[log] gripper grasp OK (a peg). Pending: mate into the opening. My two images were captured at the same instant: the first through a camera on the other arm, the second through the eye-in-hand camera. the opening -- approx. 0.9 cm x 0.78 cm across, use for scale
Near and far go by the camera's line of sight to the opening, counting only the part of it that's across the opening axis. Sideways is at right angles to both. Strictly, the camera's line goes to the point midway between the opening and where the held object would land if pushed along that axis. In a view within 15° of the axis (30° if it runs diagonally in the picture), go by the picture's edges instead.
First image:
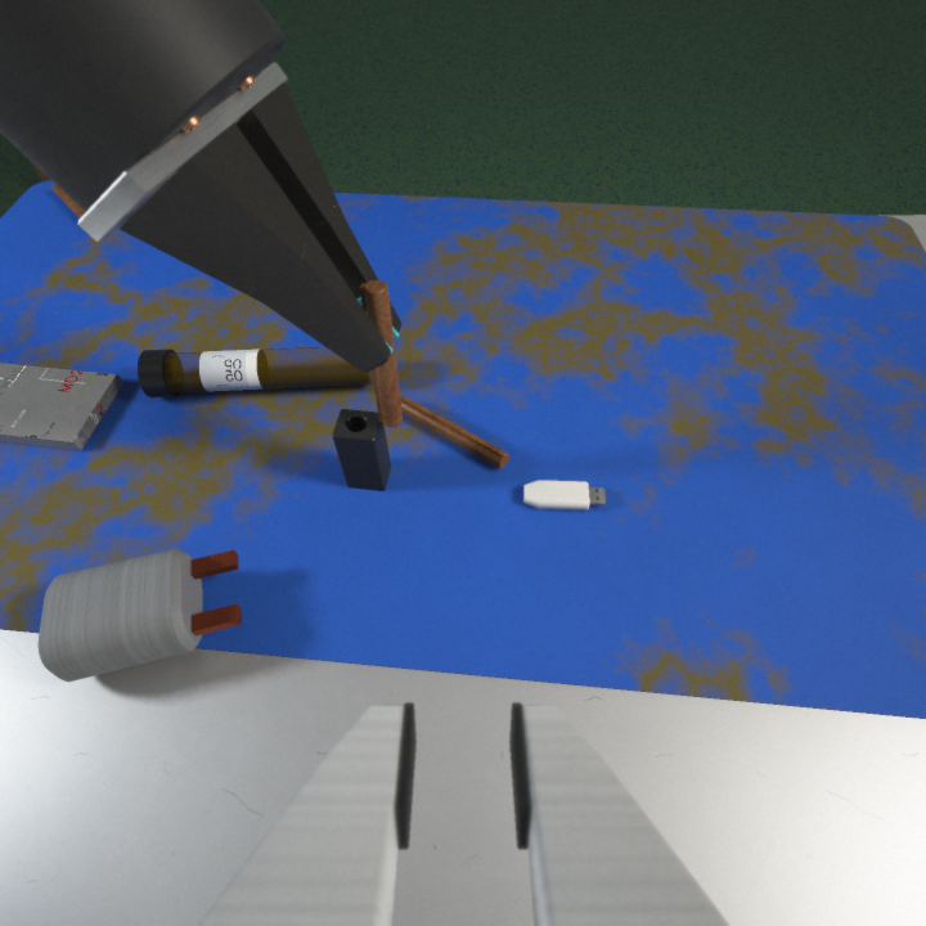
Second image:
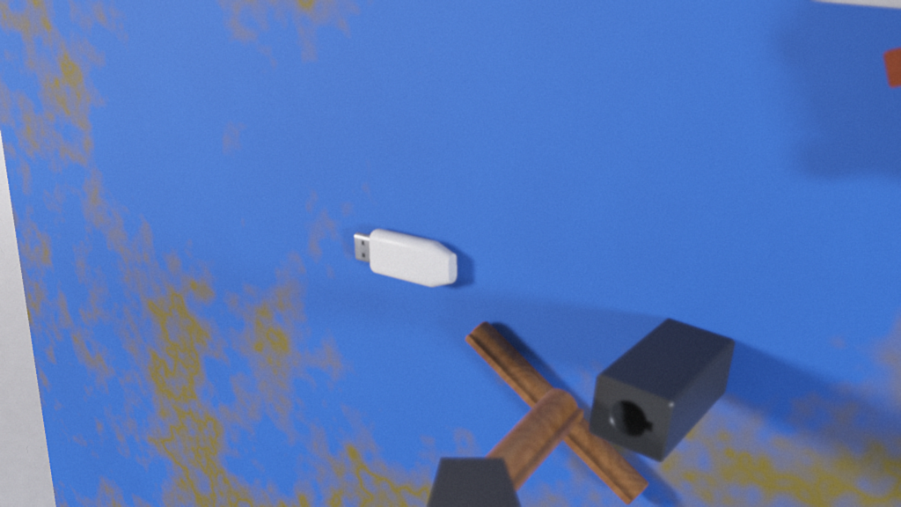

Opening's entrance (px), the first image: (357, 423)
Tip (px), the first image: (392, 421)
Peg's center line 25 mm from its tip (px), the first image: (386, 369)
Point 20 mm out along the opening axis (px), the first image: (348, 388)
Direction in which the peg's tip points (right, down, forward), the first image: [0.01, 0.69, 0.72]
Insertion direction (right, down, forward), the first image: [0.01, 0.59, 0.81]
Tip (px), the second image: (562, 403)
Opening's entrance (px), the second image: (628, 418)
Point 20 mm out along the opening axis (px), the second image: (581, 463)
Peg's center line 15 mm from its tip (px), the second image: (525, 442)
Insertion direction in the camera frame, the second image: [0.58, -0.28, 0.76]
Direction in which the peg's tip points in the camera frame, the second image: [0.57, -0.40, 0.72]
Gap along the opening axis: 1.6 mm
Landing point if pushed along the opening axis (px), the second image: (566, 400)
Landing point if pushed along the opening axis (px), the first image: (393, 424)

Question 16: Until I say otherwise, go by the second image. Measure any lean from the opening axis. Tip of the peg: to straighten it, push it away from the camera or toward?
Away

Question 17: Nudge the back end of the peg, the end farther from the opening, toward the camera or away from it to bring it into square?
Toward the camera

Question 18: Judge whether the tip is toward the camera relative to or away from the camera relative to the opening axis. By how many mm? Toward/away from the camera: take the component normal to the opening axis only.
Away, 8.9 mm

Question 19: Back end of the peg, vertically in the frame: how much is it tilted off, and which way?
5°, down

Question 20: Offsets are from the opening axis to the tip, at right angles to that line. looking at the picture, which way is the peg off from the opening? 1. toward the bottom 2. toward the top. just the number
2

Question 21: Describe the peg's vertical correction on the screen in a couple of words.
Move it down
